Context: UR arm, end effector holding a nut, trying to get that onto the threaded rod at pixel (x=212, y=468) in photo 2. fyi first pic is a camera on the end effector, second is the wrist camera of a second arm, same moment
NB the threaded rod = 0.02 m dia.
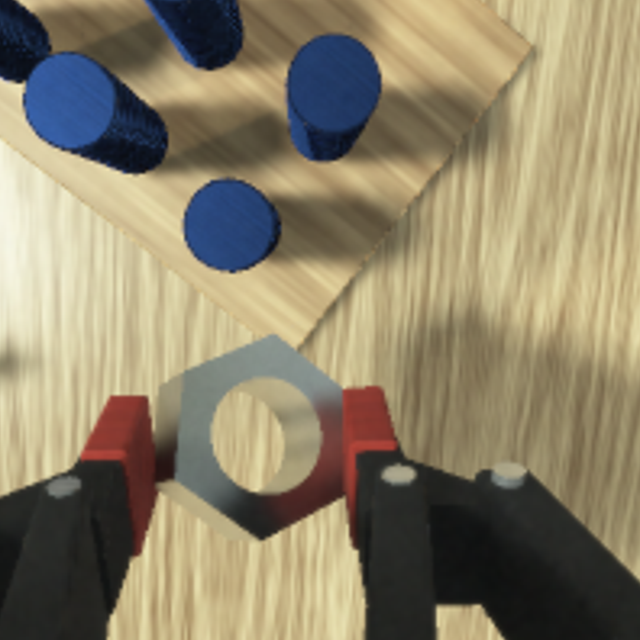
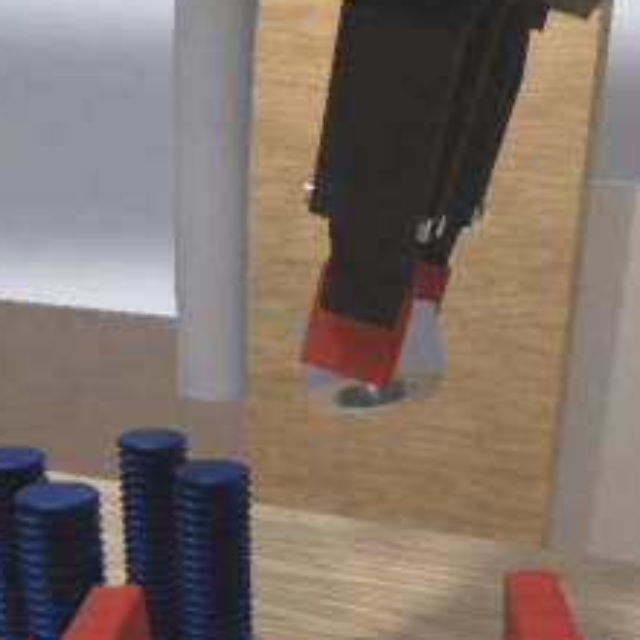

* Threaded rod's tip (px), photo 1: (228, 226)
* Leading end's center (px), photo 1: (234, 444)
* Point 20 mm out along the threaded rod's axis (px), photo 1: (219, 224)
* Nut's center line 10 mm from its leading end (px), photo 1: (253, 439)
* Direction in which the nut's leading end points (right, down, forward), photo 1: [-0.40, 0.12, 0.91]
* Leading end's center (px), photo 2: (374, 393)
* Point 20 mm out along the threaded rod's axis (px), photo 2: (210, 390)
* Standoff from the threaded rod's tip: 23 mm
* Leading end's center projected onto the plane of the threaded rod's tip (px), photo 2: (371, 485)
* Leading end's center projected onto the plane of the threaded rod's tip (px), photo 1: (242, 418)

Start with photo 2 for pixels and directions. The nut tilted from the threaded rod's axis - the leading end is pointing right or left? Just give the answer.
Right

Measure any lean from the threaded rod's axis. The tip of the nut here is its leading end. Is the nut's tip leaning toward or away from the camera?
It's leaning toward the camera.

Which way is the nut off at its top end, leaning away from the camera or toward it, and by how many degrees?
Away from the camera, 30°

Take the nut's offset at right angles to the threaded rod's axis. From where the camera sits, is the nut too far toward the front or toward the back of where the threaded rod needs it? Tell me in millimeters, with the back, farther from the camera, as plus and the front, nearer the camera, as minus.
-12 mm

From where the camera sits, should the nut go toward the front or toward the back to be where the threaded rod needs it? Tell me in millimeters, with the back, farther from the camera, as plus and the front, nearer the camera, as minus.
+12 mm

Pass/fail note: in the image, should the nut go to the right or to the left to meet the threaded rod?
To the left

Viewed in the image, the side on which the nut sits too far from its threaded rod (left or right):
Right
